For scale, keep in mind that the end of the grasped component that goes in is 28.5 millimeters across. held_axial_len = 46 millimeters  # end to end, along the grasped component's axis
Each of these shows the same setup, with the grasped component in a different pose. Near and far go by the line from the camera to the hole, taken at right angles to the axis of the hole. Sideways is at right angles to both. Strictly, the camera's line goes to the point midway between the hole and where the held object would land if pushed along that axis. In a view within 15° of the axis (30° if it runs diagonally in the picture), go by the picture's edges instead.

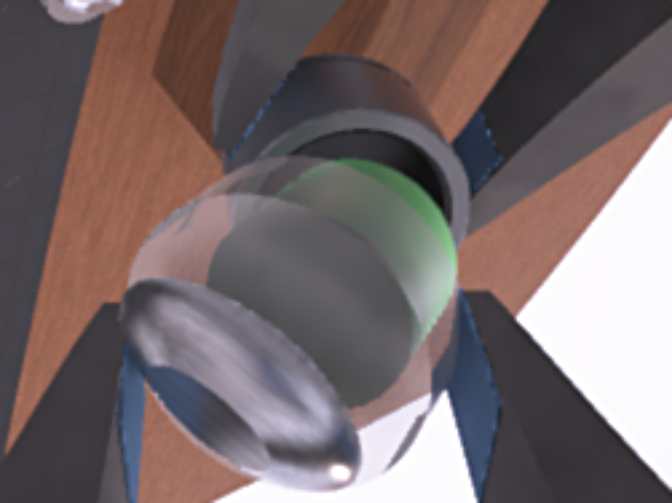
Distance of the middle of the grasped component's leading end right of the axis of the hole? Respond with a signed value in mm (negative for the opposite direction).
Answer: 0

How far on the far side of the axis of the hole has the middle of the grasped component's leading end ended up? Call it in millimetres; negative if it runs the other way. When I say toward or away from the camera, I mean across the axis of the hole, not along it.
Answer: 0

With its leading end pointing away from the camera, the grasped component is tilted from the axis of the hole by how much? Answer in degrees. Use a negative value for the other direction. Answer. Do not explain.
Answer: +19

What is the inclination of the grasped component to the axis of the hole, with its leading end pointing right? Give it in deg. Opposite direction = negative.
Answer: +28

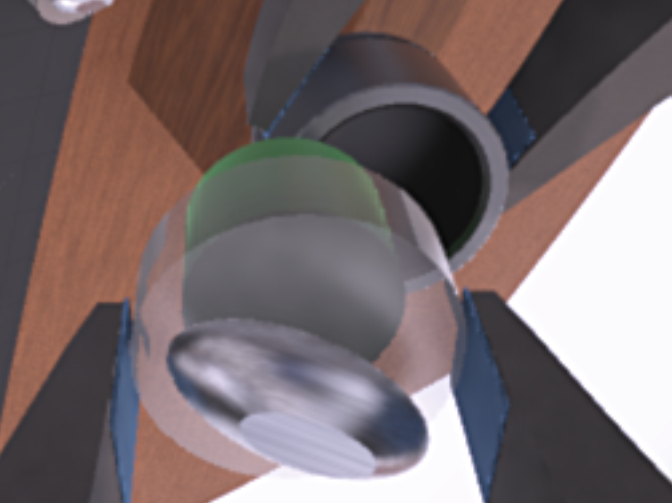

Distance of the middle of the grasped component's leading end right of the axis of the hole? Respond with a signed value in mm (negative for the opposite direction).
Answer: -16

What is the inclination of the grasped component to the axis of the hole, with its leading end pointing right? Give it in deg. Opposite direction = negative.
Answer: +5

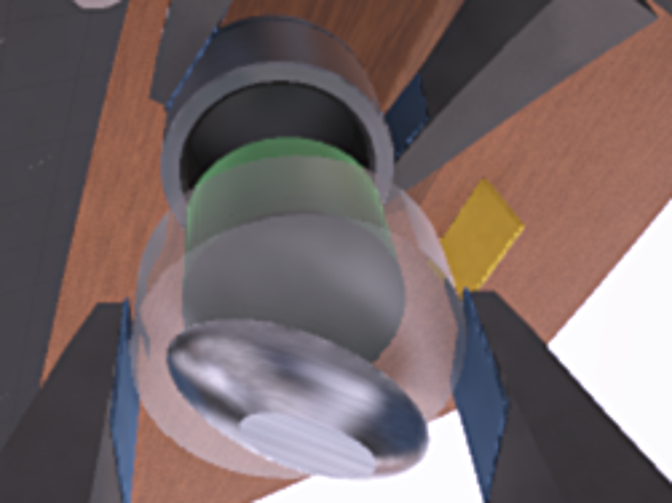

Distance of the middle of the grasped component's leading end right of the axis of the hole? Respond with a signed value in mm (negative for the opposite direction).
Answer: 0

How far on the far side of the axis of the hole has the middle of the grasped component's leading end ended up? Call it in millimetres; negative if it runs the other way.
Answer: 0

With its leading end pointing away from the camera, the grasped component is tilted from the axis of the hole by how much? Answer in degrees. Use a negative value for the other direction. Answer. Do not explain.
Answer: 0

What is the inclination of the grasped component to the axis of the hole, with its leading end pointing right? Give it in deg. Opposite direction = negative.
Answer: 0

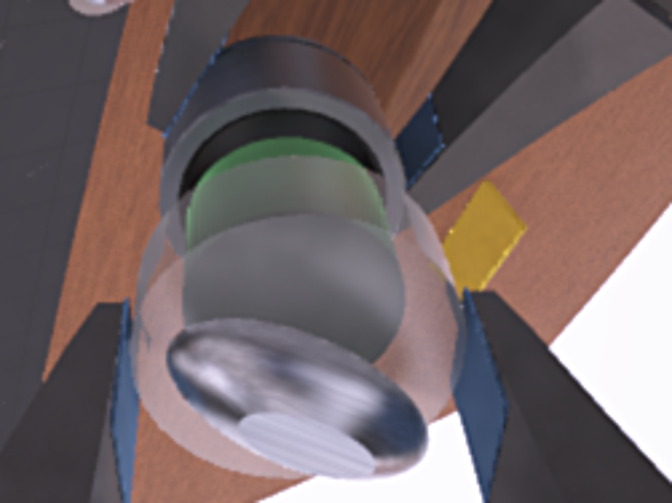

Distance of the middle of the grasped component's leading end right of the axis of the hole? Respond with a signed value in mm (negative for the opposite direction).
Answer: 0

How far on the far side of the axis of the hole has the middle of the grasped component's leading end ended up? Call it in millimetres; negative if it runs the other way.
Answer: 0

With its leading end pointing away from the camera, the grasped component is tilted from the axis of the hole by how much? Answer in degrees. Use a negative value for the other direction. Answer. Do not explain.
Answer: 0

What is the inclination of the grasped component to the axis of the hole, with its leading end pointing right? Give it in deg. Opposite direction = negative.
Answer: 0
